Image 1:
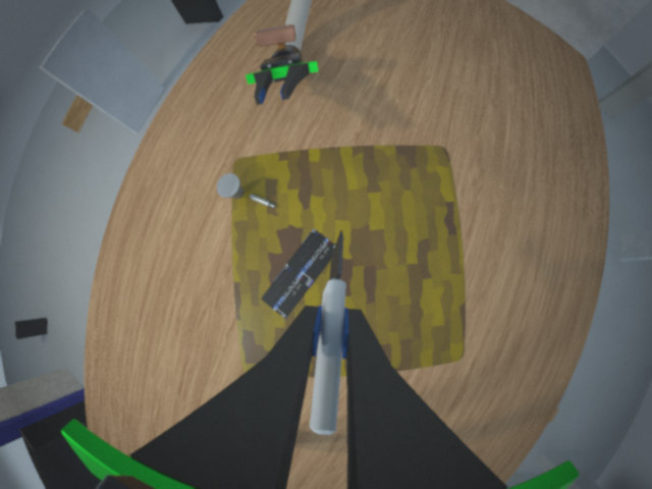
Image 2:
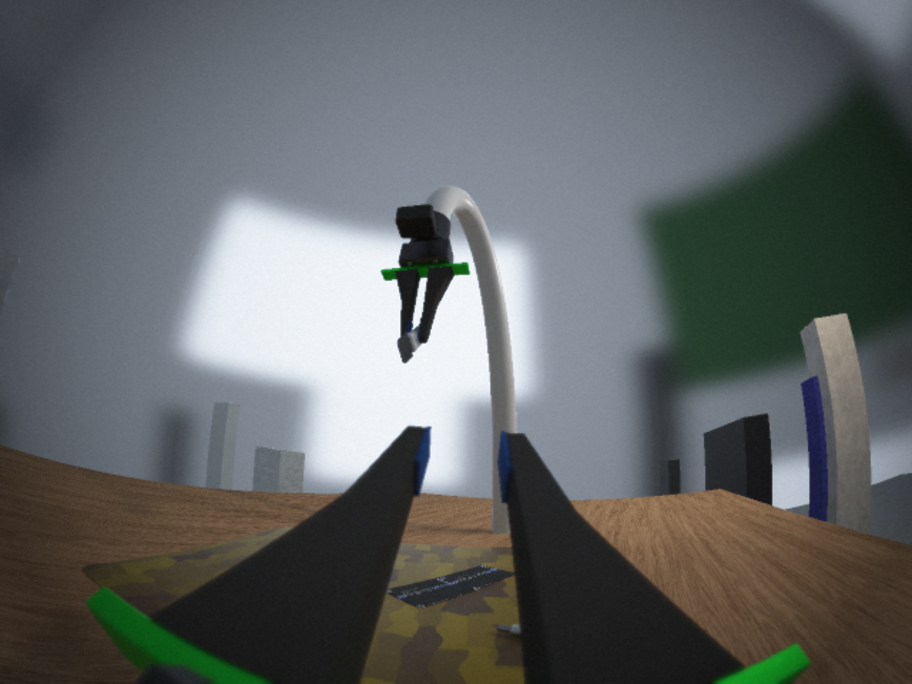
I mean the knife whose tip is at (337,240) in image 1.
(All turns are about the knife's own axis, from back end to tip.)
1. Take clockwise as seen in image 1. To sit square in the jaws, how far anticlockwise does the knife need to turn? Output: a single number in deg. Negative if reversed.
11
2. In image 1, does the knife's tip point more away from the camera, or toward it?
away
